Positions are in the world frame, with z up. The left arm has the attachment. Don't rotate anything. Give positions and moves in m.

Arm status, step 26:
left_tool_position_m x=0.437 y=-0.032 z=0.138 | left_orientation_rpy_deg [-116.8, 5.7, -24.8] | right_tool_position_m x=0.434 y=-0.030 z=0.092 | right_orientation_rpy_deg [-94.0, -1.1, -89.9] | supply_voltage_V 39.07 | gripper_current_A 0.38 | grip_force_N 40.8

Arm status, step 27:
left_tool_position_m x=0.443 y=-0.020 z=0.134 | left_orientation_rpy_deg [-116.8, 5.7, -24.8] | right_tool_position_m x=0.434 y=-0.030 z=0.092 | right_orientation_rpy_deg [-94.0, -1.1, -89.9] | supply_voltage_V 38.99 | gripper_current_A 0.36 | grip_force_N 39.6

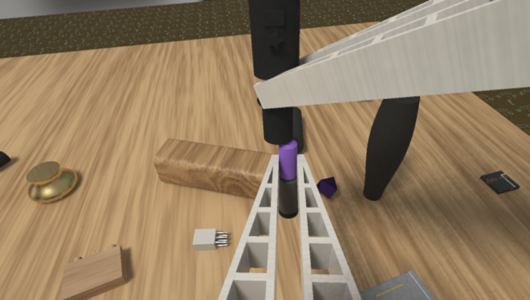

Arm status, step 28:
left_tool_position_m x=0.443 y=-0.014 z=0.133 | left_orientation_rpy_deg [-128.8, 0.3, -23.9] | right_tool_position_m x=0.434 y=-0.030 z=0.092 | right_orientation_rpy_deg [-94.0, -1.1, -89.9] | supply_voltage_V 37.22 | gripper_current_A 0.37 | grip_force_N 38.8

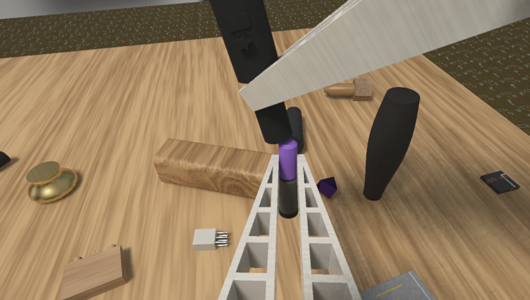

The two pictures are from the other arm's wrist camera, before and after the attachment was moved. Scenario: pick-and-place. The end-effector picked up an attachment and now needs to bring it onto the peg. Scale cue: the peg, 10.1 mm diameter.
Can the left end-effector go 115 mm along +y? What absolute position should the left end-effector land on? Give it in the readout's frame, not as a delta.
x=0.443 y=0.101 z=0.133
